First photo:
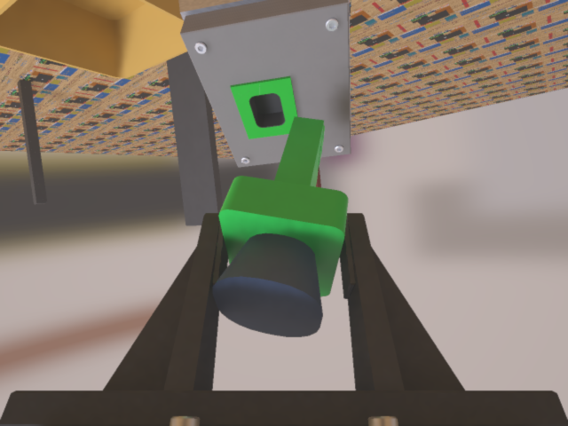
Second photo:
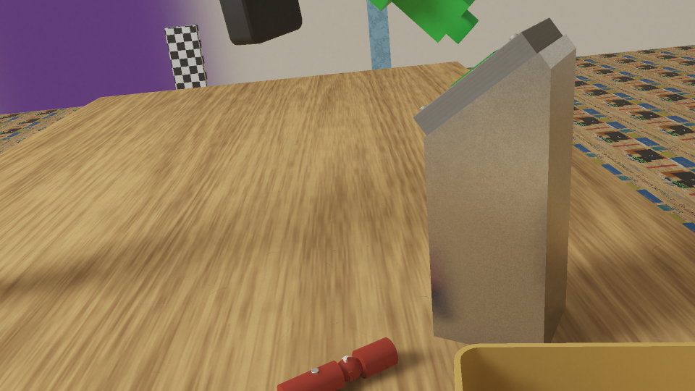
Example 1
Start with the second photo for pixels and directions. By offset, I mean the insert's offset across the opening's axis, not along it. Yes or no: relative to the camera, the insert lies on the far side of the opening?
Yes
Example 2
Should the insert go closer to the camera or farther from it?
Closer
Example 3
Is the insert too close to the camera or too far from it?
Too far
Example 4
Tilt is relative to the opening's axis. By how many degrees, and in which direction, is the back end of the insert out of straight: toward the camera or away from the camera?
7°, toward the camera
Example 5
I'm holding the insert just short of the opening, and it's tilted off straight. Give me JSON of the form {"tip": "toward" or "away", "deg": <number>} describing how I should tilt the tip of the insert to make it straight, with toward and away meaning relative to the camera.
{"tip": "toward", "deg": 7}
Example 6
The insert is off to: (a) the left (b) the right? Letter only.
b
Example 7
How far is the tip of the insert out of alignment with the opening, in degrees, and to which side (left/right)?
11 degrees, right
